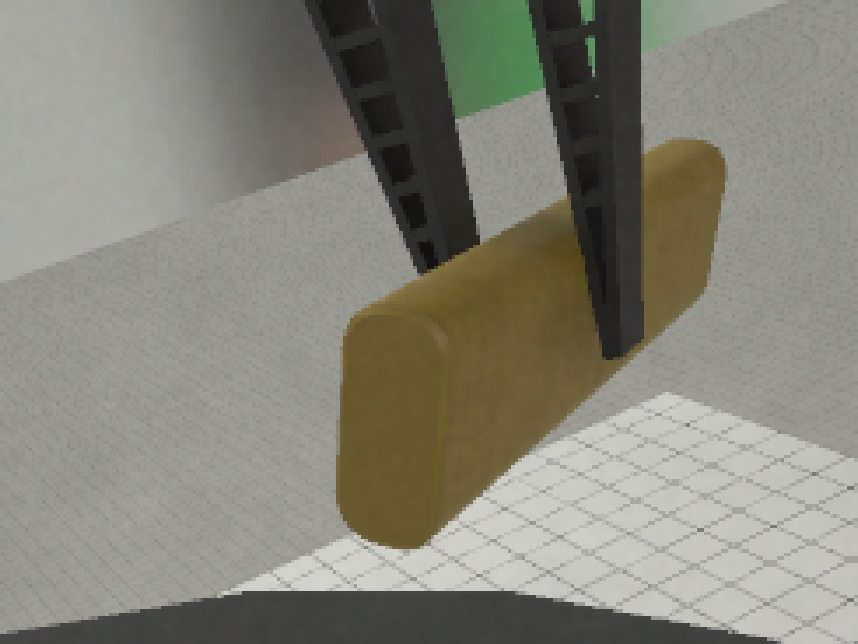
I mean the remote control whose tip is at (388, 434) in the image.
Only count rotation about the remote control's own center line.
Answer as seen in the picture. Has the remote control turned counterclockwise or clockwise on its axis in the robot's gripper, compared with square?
Clockwise
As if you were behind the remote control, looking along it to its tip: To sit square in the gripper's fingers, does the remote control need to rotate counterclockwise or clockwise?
Clockwise
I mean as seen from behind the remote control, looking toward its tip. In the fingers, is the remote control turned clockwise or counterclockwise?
Counterclockwise
